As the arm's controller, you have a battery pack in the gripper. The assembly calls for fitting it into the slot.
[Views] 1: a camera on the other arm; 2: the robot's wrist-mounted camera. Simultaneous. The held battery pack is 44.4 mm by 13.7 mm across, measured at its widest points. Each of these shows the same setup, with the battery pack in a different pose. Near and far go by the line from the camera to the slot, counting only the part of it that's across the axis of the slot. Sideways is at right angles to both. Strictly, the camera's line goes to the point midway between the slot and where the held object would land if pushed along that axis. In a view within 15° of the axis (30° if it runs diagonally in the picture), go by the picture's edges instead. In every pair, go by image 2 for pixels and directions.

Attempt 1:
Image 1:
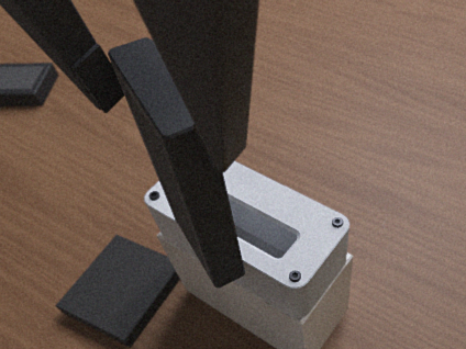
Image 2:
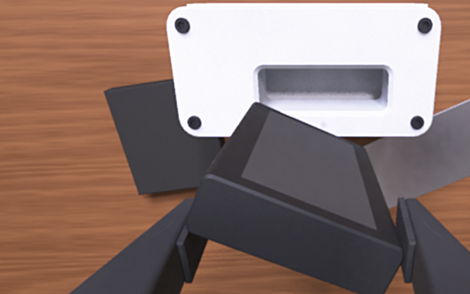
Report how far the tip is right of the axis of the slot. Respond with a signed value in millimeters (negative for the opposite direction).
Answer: -7

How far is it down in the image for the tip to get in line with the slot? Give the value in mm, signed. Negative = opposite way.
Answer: -18

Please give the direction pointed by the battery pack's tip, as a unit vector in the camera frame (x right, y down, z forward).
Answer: [-0.03, -0.40, 0.92]

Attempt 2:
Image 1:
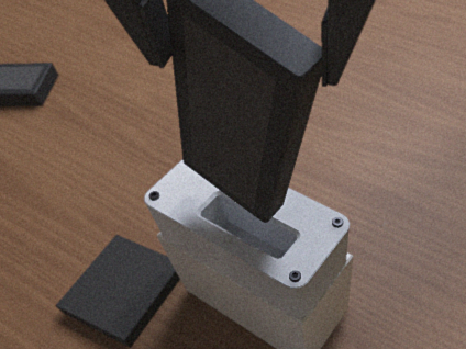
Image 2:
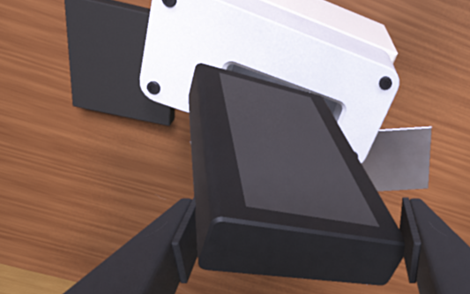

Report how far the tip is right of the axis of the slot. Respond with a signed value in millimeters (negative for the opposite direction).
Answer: -8

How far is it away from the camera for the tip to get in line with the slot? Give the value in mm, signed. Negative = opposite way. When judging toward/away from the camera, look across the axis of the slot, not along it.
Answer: 5

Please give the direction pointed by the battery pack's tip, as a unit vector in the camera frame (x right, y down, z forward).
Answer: [-0.26, -0.61, 0.75]

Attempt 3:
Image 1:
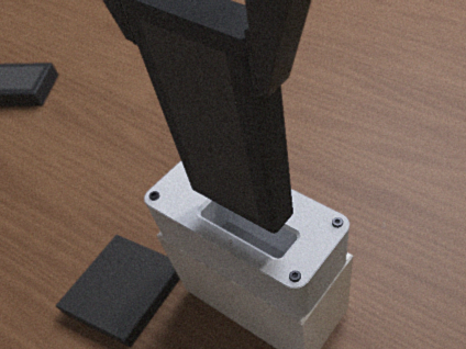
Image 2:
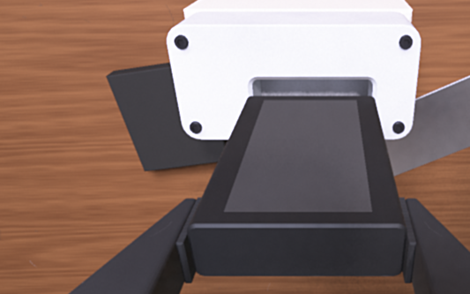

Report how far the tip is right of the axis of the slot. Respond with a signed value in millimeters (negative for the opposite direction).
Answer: 0

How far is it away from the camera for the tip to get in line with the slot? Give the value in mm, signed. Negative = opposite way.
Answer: 0

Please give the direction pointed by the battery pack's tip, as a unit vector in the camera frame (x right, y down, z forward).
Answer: [0.00, -0.54, 0.84]

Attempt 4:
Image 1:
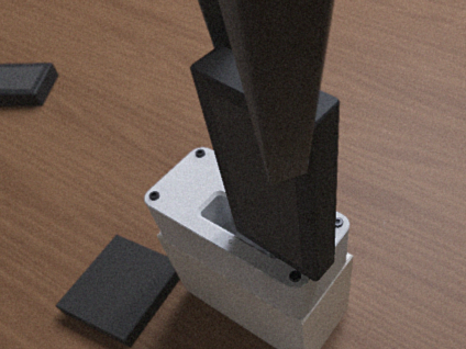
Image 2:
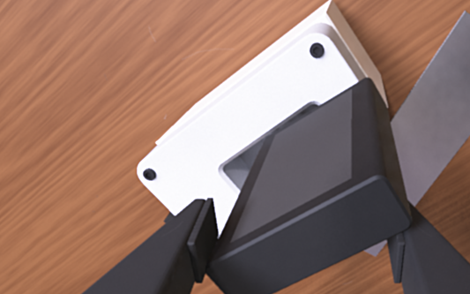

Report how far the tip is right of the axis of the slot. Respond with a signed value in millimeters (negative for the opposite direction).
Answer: 13

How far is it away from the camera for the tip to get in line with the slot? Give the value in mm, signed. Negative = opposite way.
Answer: 16

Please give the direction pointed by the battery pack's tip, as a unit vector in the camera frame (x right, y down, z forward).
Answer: [0.04, -0.49, 0.87]

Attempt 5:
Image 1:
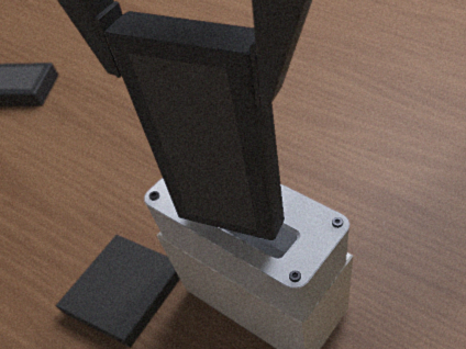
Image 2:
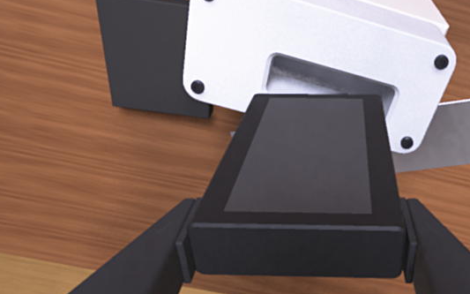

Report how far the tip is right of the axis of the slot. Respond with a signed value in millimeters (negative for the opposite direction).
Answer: -4

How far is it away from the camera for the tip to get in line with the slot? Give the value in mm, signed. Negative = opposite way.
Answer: -5

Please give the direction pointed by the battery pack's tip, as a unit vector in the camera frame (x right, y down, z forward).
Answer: [0.03, -0.55, 0.83]
